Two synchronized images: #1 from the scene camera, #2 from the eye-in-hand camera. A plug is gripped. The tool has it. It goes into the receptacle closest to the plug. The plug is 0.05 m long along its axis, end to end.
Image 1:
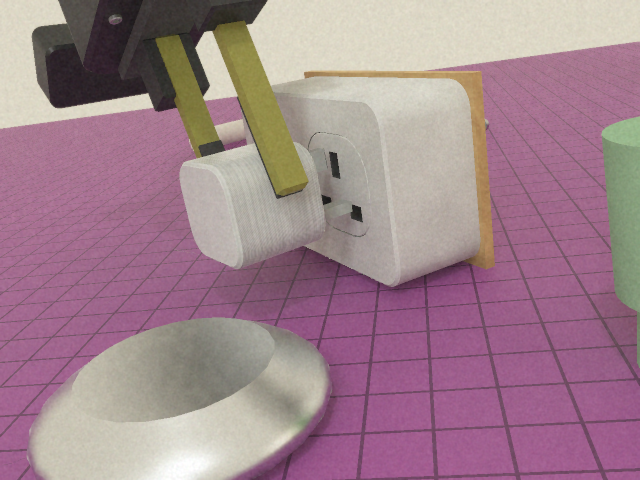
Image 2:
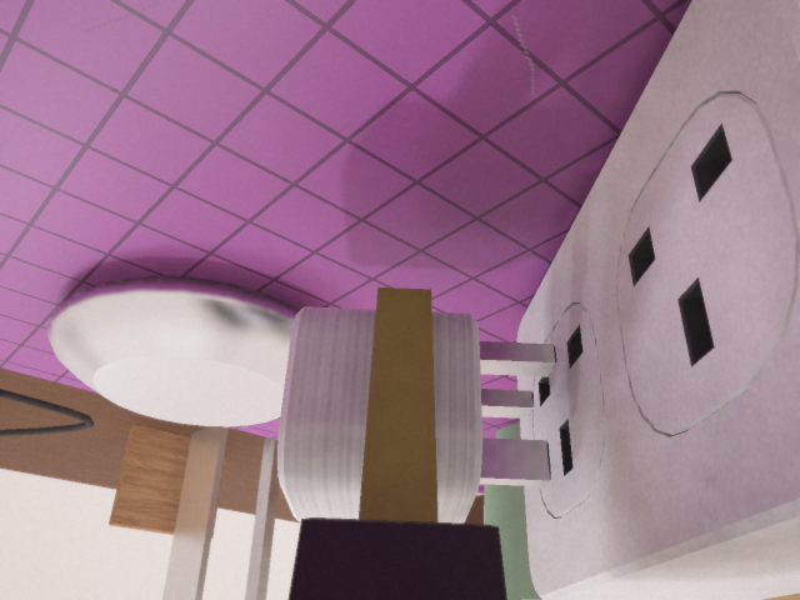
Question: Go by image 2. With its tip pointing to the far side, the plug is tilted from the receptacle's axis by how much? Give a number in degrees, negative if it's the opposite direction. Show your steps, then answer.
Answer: If it were straight, the plug would be seen about 74° from end-on
It's seen about 77° from end-on
Its rear end leans 77 - 74 = 3° to the far side, so its tip points to the near side
So: -3
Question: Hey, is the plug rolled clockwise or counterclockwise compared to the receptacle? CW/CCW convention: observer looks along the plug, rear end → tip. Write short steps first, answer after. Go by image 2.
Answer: Across its tip, its midline runs from (540, 375) to (550, 483)
Matched to the receptacle, that would run from (541, 374) to (549, 484)
So it's rolled about 2° counterclockwise
So: Counterclockwise
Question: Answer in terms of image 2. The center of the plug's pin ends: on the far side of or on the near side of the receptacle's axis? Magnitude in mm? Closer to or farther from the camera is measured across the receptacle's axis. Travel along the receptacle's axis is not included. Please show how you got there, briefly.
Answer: Image 2: tip at (545, 427), receptacle at (562, 411)
Image 1: tip at (327, 177), receptacle at (337, 184)
Let g be the gap along the axis, d the offset away from image 2's camera, and s the offset downward in image 2
s ≈ 3.3 mm
In image 2 it looks 3.3 mm out along the axis: 0.95 g + 0.3 d = 3.3
In image 1 it looks 3.0 mm out along the axis: 0.88 g - 0.38 d - 0.28 s = 3.0
Solving: g = 3.9 mm, d = -1.3 mm
So: 1.3 mm to the near side
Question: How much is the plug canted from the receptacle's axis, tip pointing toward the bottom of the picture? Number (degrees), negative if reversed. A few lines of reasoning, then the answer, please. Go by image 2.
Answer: Tip at (545, 427)
50 mm back along its center line: (298, 417)
If it were straight, that would be at (296, 414)
The difference has a component of 3.4 px toward the bottom of the picture
At about 5.09 px/mm, that's 3.4 / 5.09 = 0.7 mm
Its rear end leans asin(0.7 / 50) = 1° that way, so its tip points toward the top of the picture
So: -1
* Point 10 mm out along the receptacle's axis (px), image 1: (314, 190)
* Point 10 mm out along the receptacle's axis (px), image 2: (514, 409)
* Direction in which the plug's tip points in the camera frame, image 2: [1.00, 0.04, 0.00]
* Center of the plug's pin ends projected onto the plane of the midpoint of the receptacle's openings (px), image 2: (564, 428)
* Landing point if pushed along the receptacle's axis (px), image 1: (336, 175)
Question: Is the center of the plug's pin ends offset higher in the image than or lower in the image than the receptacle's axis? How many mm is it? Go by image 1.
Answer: 3.4 mm higher
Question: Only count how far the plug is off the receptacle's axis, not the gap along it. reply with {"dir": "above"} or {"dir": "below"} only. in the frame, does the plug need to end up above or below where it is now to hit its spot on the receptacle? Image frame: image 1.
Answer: {"dir": "below"}
